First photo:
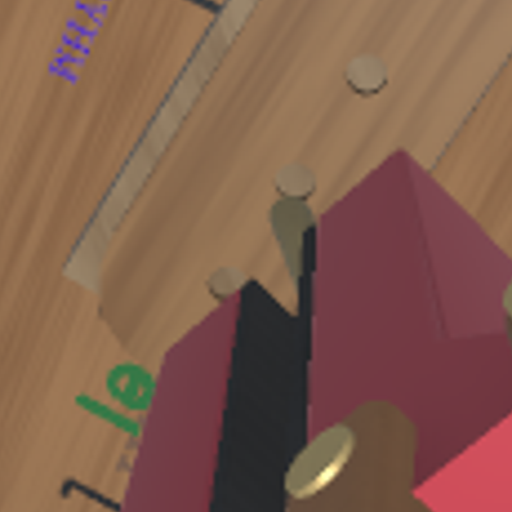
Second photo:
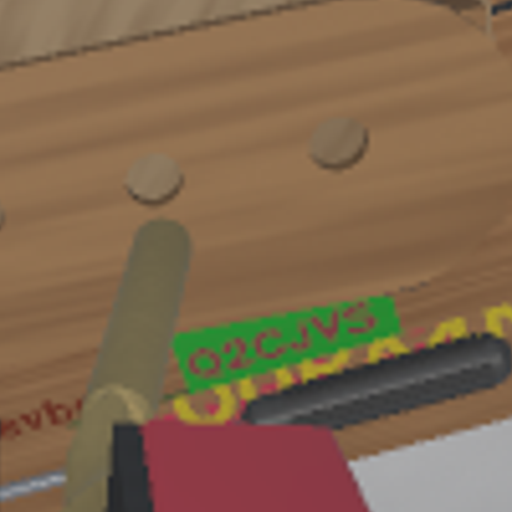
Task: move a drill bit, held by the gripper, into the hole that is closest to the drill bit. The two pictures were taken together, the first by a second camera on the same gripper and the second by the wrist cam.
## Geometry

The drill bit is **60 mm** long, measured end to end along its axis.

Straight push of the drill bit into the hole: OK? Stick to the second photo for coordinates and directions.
Not yet. Tilt the drill bit's tail end 11 degrees to the right and 4 degrees away from the viewer, pivoting on its leading end. Then slide it straight in.
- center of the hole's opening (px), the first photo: [295, 182]
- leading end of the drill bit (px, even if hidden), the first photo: [289, 215]
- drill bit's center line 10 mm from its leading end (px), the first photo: [300, 240]
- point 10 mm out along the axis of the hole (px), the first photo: [291, 215]
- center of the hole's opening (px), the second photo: [154, 180]
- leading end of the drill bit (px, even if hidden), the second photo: [163, 243]
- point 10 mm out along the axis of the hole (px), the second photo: [166, 231]
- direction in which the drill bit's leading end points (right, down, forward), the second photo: [0.23, -0.40, 0.89]
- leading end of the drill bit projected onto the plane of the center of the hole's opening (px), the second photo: [150, 186]
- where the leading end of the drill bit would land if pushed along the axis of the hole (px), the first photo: [294, 177]
